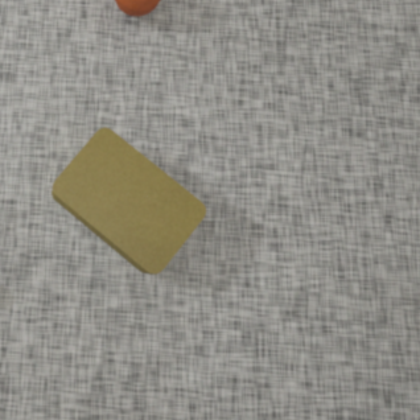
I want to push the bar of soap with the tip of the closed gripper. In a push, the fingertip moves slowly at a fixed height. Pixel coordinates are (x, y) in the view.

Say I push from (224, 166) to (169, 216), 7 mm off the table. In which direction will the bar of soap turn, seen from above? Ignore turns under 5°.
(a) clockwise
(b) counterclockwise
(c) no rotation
a
